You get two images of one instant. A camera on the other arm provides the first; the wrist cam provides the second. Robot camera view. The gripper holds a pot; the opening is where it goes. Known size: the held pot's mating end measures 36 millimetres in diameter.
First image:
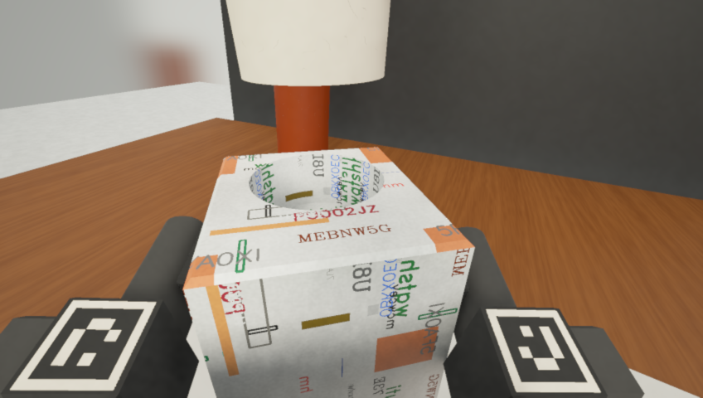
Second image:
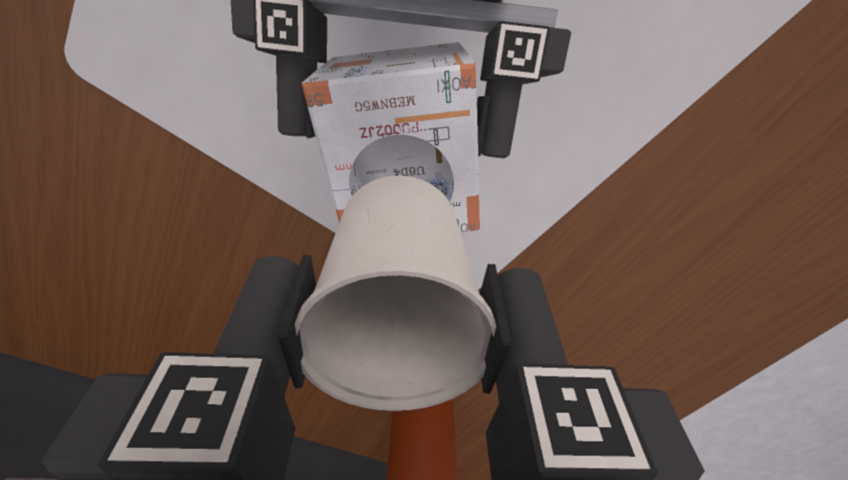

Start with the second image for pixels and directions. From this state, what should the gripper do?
It's lined up and straight, so slide it straight in.
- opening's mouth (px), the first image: [317, 176]
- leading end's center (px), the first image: [314, 75]
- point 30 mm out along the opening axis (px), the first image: [314, 68]
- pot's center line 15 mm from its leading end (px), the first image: [310, 7]
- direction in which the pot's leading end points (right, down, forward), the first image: [0.00, 0.88, 0.47]
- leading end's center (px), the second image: [399, 228]
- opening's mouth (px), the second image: [401, 186]
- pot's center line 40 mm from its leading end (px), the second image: [397, 320]
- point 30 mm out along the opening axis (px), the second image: [399, 228]
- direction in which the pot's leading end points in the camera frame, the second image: [-0.04, -0.56, 0.83]
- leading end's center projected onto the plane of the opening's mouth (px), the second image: [401, 188]
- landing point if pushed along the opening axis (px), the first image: [317, 175]
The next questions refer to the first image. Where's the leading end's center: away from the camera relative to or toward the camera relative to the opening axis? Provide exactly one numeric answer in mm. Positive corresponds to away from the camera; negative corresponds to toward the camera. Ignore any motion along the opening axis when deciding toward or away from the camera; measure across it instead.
1.0
